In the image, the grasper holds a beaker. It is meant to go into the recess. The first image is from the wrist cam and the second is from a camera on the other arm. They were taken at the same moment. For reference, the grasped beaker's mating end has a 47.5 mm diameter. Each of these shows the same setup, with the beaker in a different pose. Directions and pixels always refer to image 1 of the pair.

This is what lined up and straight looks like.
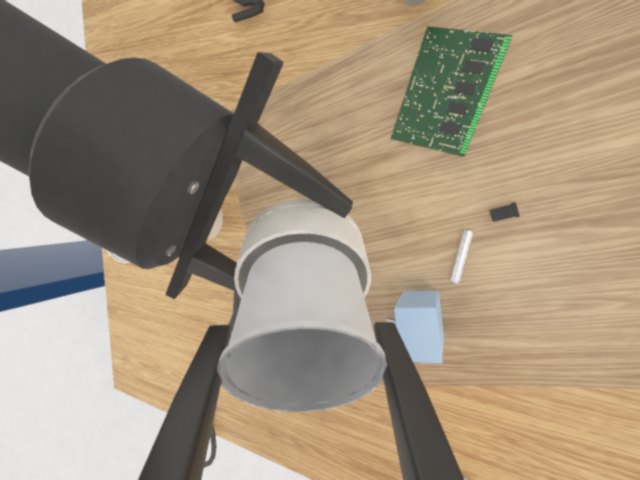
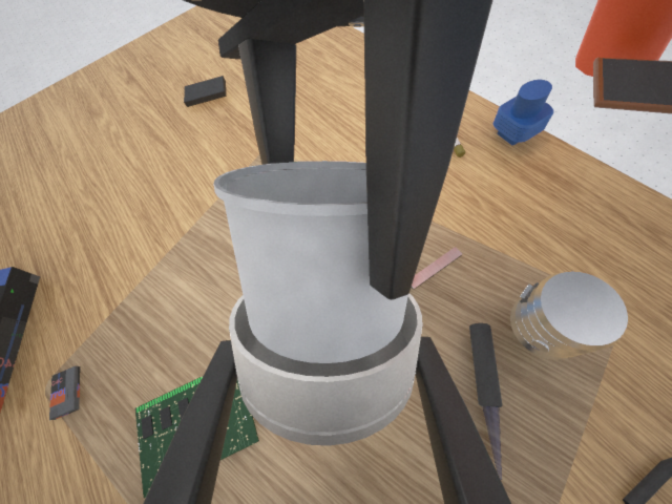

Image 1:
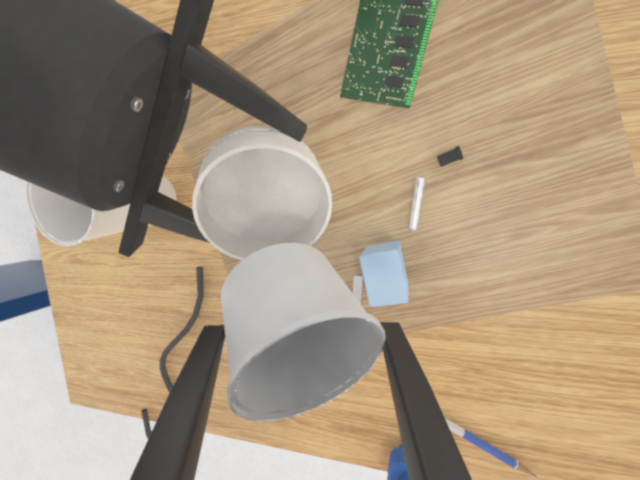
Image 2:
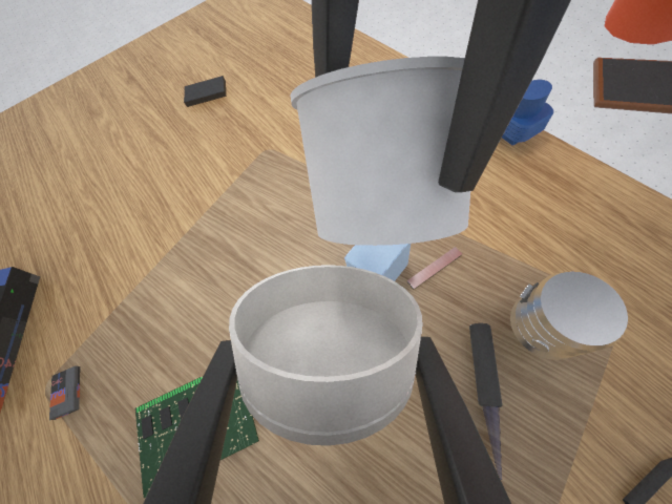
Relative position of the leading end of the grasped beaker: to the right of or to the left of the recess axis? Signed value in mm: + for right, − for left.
1.8
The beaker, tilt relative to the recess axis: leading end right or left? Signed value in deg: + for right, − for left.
-11
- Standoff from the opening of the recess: 21.9 mm

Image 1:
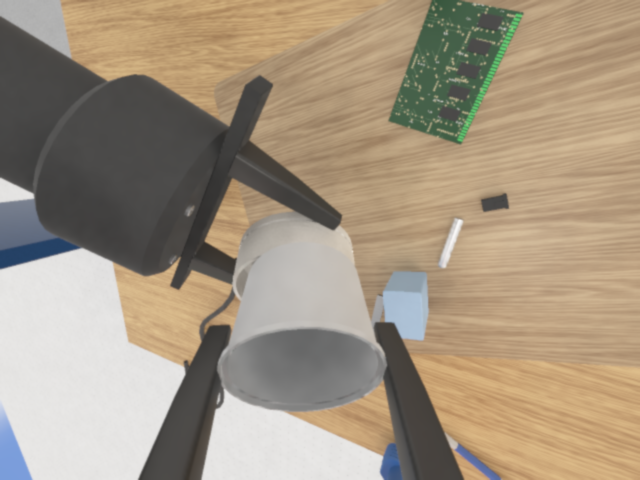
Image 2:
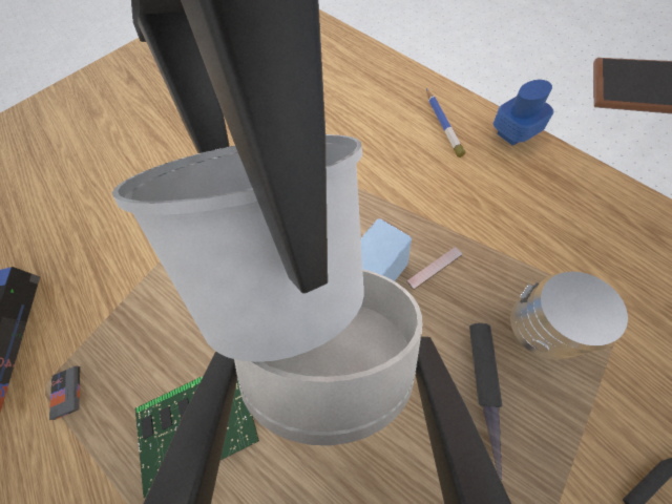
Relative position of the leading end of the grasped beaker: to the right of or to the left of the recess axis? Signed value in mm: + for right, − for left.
3.5
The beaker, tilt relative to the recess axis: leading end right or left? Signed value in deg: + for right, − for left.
0
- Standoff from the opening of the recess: 5.5 mm

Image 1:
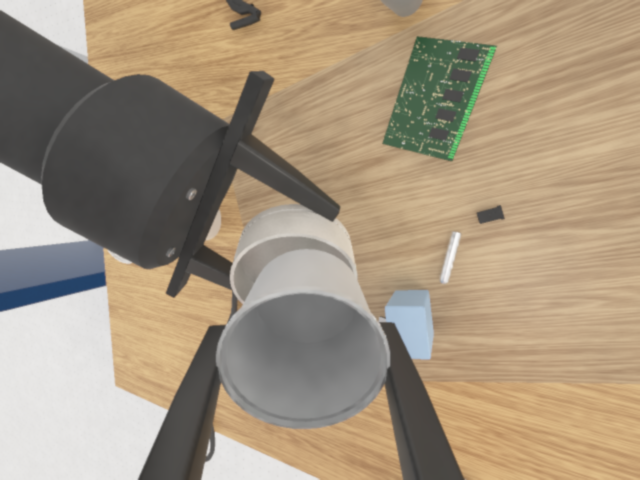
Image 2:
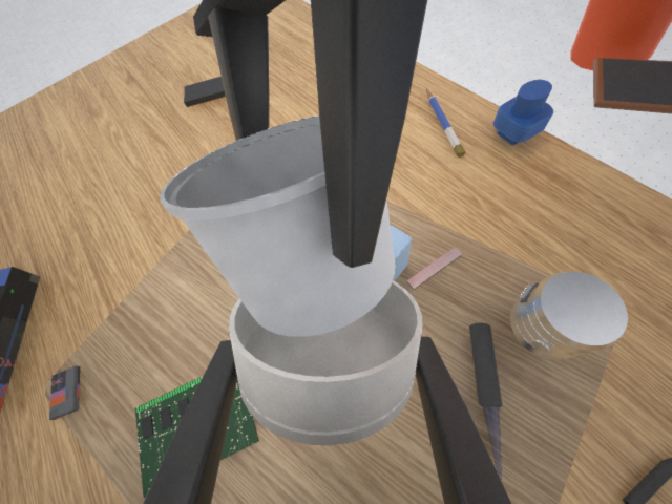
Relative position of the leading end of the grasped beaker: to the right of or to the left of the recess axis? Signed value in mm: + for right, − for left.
5.7
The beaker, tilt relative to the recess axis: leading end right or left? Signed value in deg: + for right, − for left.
2
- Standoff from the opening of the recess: 8.7 mm

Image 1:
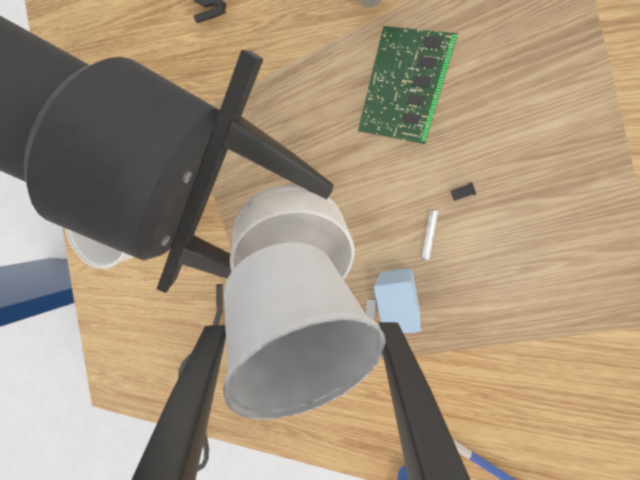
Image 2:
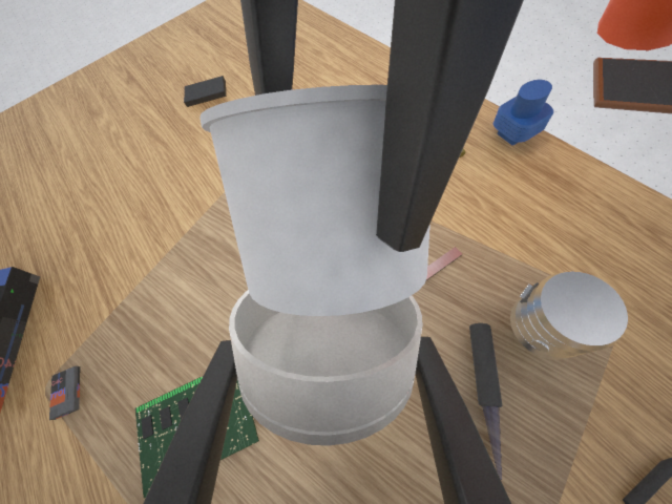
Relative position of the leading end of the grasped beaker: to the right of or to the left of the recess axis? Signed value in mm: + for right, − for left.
-6.8
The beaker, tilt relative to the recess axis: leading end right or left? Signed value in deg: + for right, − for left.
-10
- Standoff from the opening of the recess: 15.3 mm
